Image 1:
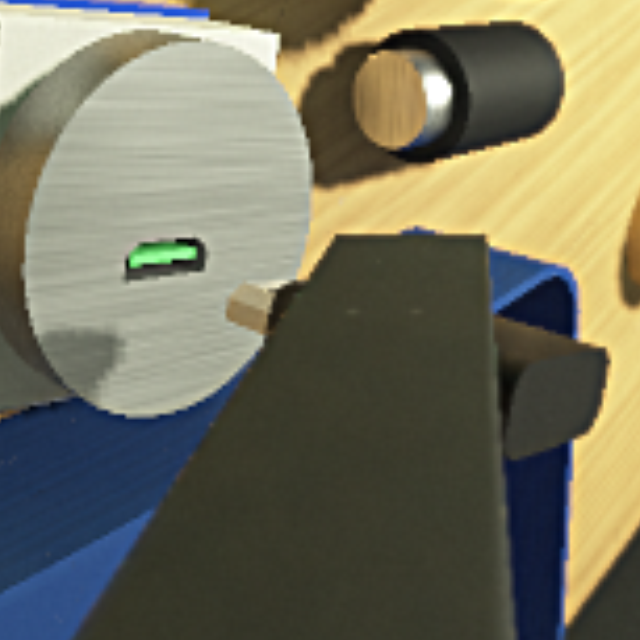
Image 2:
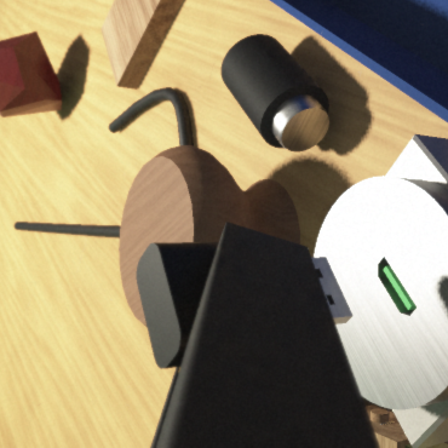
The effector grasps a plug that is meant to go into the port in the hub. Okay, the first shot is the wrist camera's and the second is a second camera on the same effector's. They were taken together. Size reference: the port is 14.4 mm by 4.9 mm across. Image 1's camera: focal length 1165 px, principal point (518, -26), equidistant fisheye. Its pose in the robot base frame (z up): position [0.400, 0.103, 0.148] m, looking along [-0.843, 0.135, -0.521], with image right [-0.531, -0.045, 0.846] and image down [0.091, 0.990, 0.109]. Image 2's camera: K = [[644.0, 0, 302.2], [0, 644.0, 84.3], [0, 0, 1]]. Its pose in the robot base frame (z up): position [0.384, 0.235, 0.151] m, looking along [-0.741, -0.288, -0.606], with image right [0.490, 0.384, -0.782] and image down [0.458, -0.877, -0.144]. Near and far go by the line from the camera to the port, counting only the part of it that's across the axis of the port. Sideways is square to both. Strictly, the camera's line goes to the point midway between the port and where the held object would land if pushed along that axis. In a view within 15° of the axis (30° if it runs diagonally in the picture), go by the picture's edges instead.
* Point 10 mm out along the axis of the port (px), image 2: (362, 289)
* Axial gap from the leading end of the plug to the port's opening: 18.1 mm
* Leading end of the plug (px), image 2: (334, 291)
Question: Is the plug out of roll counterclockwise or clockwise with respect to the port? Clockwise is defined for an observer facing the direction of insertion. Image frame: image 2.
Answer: Clockwise
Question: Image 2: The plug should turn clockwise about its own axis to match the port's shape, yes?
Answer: No
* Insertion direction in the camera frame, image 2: [0.78, 0.14, 0.61]
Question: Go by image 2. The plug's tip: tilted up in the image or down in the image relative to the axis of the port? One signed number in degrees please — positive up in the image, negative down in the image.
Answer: 0
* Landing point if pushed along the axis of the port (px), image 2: (394, 287)
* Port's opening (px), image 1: (167, 258)
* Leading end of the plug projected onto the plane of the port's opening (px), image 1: (167, 259)
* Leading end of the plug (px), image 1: (267, 298)
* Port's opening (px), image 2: (394, 287)
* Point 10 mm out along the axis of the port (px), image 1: (220, 279)
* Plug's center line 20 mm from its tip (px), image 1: (398, 347)
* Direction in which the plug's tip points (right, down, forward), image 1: [-0.85, -0.11, 0.52]
